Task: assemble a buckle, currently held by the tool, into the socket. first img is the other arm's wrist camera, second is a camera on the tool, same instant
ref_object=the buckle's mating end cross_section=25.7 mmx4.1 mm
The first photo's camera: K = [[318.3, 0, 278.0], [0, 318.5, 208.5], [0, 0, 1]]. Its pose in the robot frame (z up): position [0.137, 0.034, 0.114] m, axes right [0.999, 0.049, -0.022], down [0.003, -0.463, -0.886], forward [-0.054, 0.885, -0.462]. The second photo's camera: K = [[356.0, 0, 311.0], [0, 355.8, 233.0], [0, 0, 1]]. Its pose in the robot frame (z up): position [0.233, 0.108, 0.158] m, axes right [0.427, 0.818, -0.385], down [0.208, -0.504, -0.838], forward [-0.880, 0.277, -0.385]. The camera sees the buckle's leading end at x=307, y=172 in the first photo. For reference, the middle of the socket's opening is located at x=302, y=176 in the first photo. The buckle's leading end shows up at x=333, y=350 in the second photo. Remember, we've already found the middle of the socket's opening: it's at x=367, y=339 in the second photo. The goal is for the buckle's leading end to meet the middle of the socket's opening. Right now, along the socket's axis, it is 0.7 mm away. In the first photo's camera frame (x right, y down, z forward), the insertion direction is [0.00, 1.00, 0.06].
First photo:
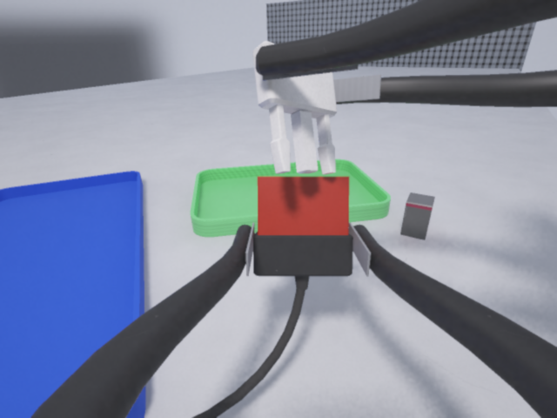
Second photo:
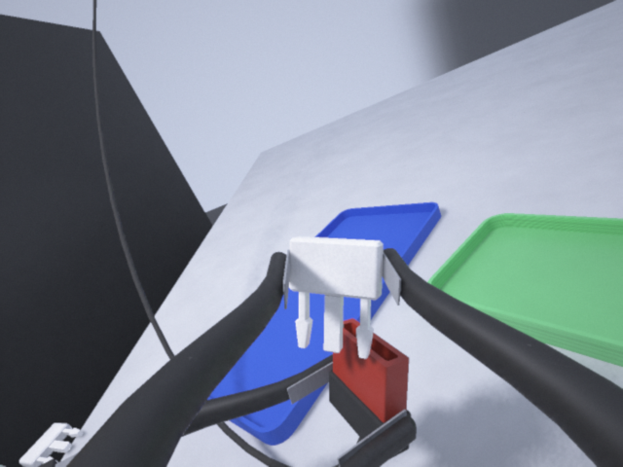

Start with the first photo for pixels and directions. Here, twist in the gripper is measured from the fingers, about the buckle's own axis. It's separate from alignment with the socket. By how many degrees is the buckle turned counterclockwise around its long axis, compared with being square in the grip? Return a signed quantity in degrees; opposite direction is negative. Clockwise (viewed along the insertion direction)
-21

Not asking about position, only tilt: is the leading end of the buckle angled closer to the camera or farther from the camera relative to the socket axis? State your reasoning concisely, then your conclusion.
Leading end at x=307, y=172
20 mm back along its center line: x=300, y=109
If it were straight, that would be at x=307, y=107
The difference has a component of 1.4 px farther from the camera
At about 0.82 px/mm, that's 1.4 / 0.82 = 1.7 mm
Its rear end leans asin(1.7 / 20) = 5° that way, so its leading end points closer to the camera
So: closer

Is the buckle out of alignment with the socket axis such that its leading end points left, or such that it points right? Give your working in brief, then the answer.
Leading end at x=307, y=172
20 mm back along its center line: x=300, y=109
If it were straight, that would be at x=307, y=107
The difference has a component of 7.5 px left
At about 3.25 px/mm, that's 7.5 / 3.25 = 2.3 mm
Its rear end leans asin(2.3 / 20) = 7° that way, so its leading end points right
So: right

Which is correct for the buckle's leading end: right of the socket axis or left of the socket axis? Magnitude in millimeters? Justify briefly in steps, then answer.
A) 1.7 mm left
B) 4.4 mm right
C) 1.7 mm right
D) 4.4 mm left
Leading end at x=307, y=172, socket at x=302, y=176
Gap along the axis ≈ 0.7 mm
Pushed straight in, it lands at x=307, y=175
Its miss has a component of 5.1 px right
Scale that way ≈ 3.02 px/mm
Offset = 5.1 / 3.02 = 1.7 mm
So: C

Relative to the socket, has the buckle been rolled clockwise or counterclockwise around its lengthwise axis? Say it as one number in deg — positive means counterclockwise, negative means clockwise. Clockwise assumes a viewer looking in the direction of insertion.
+41

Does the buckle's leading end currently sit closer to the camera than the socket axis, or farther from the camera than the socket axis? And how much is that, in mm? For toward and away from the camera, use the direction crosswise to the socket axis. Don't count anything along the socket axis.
closer, 14.2 mm
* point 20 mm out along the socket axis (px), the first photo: x=302, y=119
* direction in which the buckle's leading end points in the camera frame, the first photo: [0.11, 0.99, -0.03]
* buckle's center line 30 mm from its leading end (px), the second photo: x=334, y=259
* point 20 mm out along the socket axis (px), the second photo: x=368, y=285
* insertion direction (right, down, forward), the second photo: [0.02, 0.97, 0.24]
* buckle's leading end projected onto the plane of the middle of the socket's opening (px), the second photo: x=333, y=351
